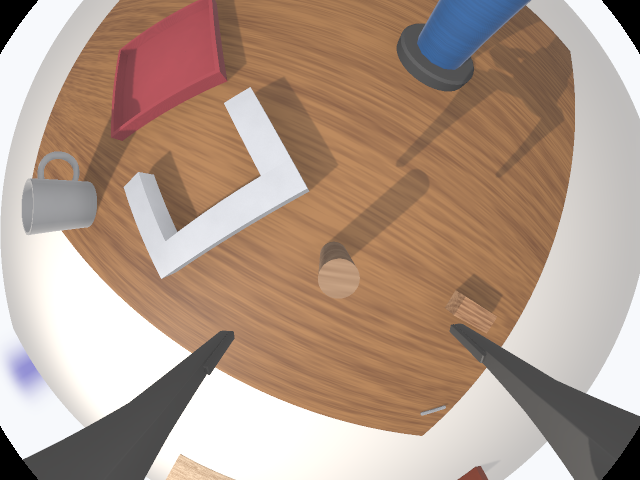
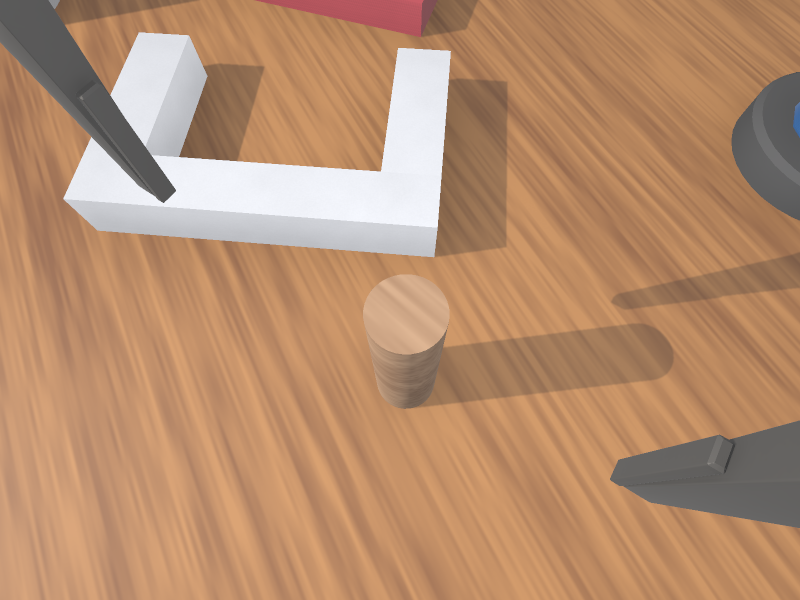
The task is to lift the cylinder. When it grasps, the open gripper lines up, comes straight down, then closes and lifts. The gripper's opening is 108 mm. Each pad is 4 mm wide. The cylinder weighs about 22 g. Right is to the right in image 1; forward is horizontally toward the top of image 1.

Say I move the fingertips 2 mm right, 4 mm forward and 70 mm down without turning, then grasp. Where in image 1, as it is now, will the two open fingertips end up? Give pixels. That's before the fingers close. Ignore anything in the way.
(269, 284) and (409, 281)

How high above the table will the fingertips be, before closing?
44 mm

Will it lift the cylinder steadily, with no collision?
No.

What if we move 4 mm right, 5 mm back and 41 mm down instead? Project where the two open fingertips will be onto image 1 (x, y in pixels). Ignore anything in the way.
(263, 311) and (425, 306)

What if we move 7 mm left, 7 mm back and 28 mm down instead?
(241, 321) and (416, 318)

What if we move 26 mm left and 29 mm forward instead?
(182, 276) and (411, 277)

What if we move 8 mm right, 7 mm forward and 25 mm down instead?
(261, 302) and (443, 296)
